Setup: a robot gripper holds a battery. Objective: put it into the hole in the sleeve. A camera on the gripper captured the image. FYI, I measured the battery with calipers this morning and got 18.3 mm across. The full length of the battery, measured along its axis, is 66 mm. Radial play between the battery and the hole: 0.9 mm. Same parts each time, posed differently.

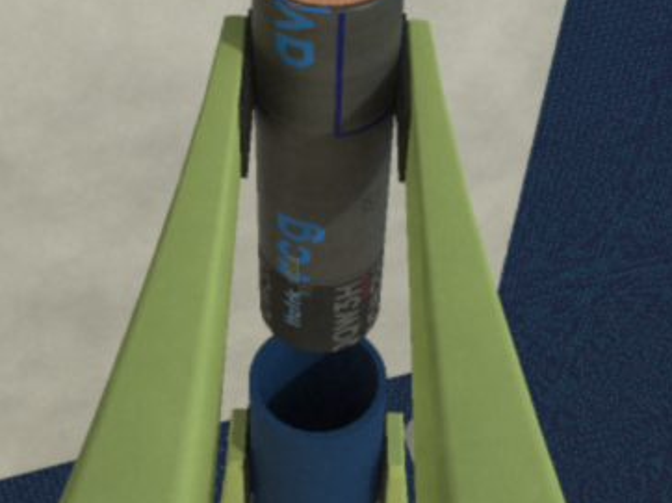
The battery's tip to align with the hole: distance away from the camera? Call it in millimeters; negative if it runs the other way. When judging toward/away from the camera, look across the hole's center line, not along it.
0.0
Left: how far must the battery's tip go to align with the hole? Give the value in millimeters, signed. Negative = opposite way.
0.0
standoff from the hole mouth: 19.9 mm

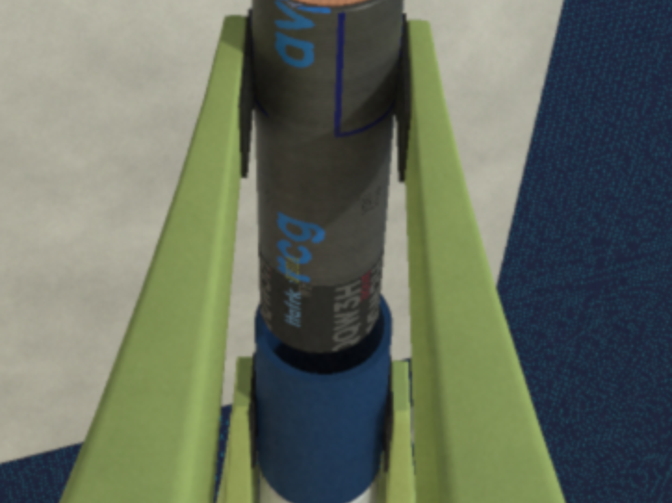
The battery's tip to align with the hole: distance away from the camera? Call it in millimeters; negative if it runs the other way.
6.2
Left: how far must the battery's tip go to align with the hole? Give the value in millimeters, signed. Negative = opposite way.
-0.7
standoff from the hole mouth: 13.3 mm

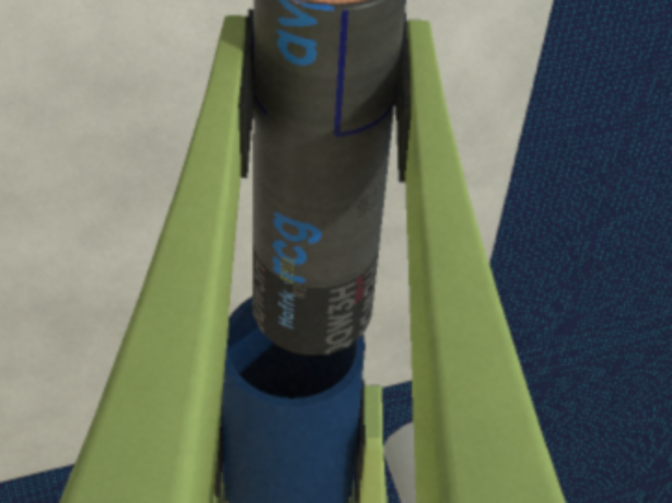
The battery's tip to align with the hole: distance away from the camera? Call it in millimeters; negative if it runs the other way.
-0.9
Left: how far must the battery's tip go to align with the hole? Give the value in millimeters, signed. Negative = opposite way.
2.8
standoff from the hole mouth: 8.3 mm

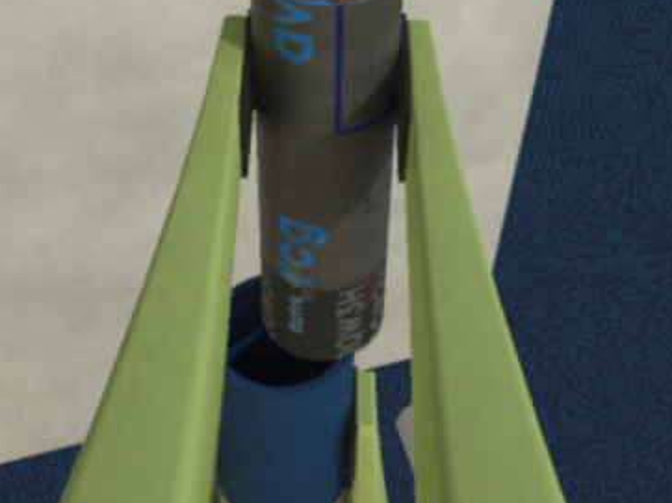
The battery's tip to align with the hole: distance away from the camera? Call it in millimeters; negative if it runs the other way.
-0.5
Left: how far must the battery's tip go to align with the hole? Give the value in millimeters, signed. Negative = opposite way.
6.3
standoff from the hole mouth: 4.0 mm

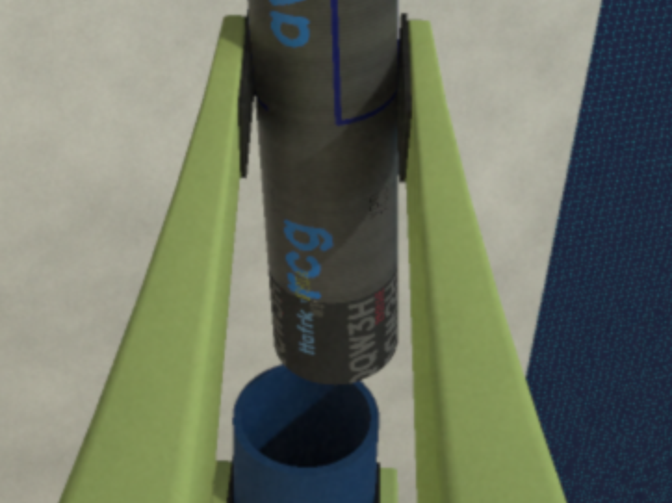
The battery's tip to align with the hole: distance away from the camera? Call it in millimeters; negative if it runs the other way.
0.1
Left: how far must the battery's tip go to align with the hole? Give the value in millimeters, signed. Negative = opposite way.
4.1
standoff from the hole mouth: 16.3 mm

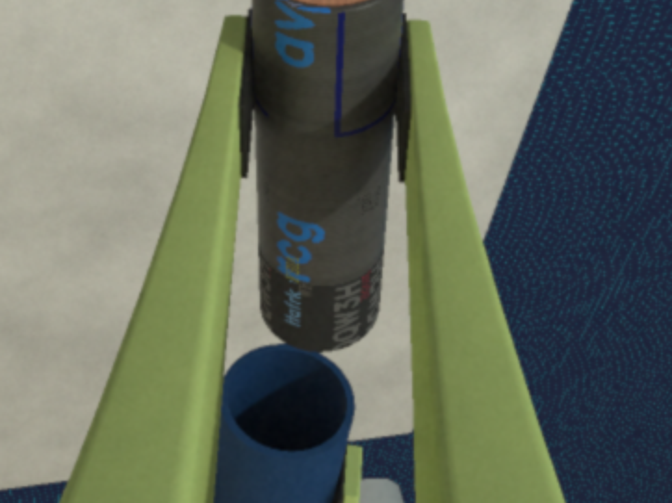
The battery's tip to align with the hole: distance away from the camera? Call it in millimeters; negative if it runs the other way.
0.8
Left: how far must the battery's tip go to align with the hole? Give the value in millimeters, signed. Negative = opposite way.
2.0
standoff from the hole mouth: 25.8 mm

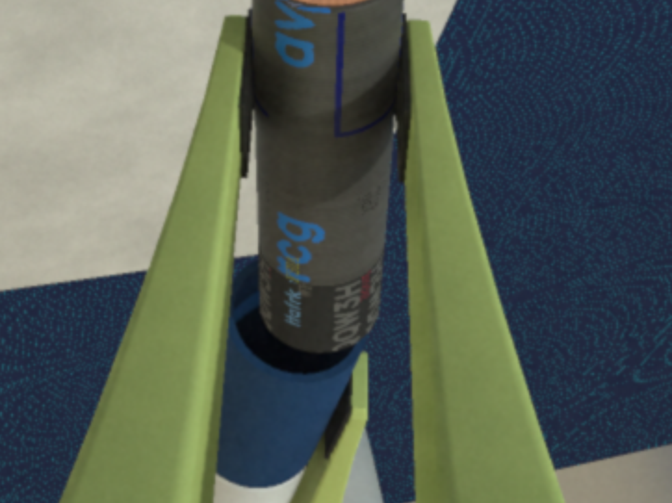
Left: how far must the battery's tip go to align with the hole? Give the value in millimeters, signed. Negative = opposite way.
2.5
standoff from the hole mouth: 4.3 mm

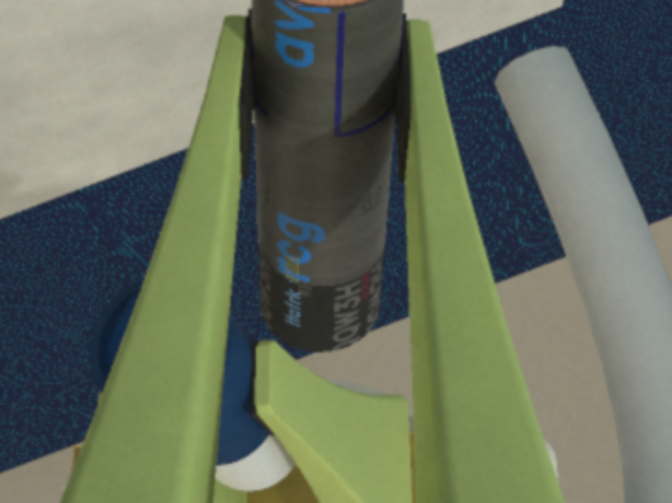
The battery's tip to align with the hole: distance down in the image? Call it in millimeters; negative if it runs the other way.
4.4
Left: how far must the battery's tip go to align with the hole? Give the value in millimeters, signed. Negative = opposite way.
25.9
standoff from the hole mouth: 3.4 mm
